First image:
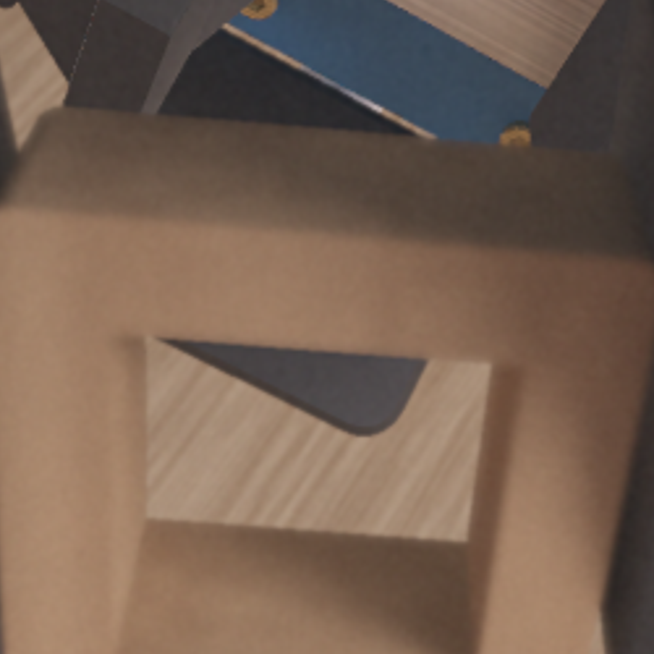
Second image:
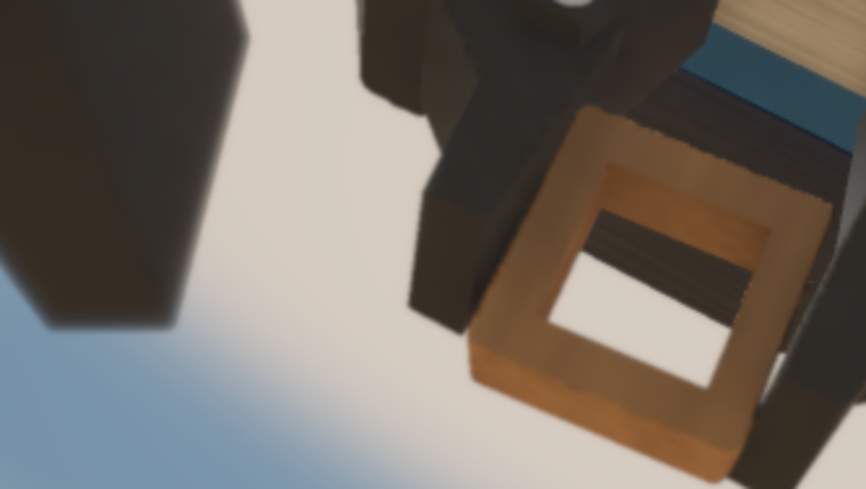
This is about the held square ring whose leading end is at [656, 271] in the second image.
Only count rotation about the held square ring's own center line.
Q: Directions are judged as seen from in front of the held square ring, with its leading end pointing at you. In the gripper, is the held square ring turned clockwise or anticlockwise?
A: anticlockwise
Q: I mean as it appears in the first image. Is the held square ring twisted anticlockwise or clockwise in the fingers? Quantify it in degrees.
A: clockwise, 5 degrees
